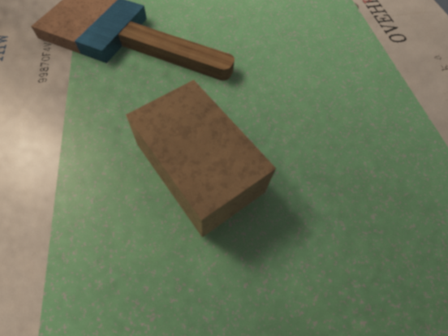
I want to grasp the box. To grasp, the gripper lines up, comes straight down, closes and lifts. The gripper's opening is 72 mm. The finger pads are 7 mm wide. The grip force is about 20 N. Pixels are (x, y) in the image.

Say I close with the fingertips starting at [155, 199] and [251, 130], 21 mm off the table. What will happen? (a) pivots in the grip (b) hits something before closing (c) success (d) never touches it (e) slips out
c
